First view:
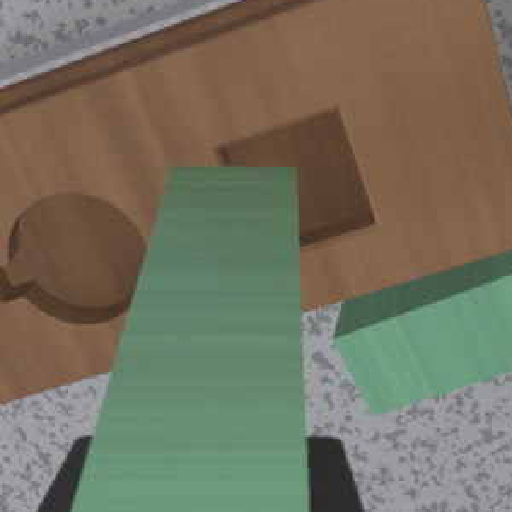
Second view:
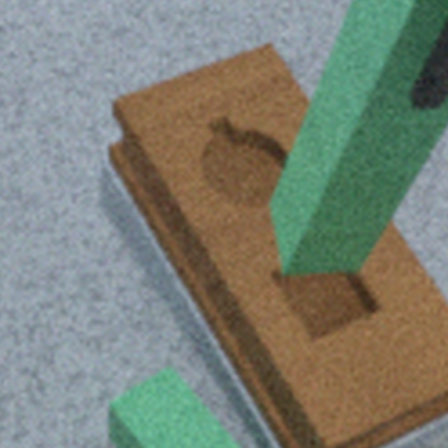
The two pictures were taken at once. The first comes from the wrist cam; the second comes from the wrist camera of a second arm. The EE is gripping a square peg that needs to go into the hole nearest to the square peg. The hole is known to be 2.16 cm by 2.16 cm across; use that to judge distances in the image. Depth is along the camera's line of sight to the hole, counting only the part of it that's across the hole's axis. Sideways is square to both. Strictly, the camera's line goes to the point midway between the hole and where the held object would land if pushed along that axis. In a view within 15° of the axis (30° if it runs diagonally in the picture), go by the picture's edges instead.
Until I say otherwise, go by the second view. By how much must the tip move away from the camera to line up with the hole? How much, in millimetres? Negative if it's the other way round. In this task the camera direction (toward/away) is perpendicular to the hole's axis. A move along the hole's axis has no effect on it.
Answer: -7.0
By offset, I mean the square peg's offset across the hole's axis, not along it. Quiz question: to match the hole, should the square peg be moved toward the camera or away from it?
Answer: Toward it
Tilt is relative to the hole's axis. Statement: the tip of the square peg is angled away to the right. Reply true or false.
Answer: false
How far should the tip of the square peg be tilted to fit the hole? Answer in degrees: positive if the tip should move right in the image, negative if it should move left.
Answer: +2°
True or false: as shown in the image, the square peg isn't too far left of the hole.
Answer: False
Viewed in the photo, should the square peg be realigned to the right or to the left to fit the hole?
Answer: Right
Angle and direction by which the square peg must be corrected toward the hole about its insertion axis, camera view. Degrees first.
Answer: 20° counterclockwise
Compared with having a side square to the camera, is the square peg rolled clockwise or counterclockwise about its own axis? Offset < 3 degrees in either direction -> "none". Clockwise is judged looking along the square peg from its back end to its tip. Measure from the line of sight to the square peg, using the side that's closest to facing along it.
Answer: Counterclockwise
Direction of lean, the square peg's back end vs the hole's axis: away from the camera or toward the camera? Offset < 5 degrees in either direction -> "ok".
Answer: ok
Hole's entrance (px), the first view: (298, 188)
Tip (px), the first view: (234, 226)
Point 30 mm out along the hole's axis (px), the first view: (292, 255)
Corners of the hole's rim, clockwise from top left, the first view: (218, 150), (338, 109), (376, 225), (261, 261)
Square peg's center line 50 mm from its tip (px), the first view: (220, 361)
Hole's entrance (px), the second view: (326, 290)
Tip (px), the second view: (314, 237)
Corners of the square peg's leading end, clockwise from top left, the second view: (269, 205), (344, 200), (360, 270), (283, 275)
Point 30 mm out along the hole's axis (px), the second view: (356, 228)
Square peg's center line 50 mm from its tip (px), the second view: (372, 120)
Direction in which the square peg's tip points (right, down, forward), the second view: [-0.14, 0.36, 0.92]
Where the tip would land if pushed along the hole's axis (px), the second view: (306, 257)
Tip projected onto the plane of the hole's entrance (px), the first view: (238, 206)
